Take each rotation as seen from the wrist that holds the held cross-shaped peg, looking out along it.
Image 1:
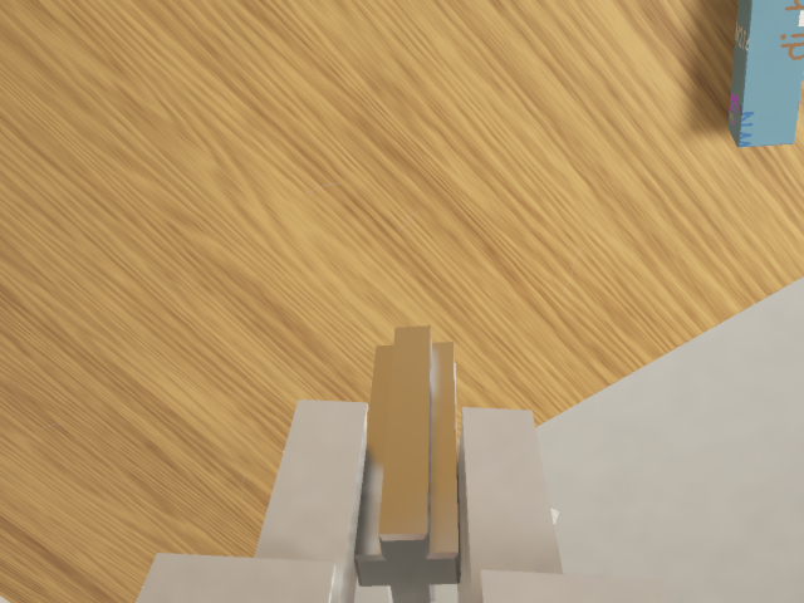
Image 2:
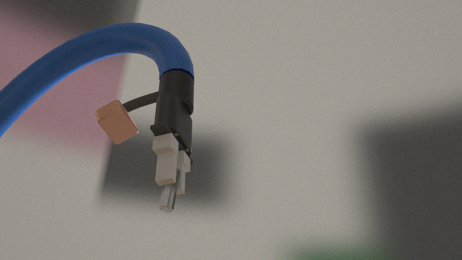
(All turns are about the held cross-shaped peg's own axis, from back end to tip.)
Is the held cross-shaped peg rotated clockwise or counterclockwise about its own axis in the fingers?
Counterclockwise
